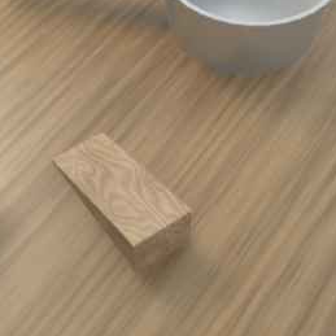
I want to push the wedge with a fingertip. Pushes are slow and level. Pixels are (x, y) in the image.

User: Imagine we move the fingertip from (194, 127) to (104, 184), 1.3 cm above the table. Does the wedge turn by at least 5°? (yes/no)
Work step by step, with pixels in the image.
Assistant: In the image, it goes mostly left.
The center of mass is at (129, 205).
The push's line passes above the center of mass.
Pushing left, above the center of mass, turns it counterclockwise.
Answer: yes
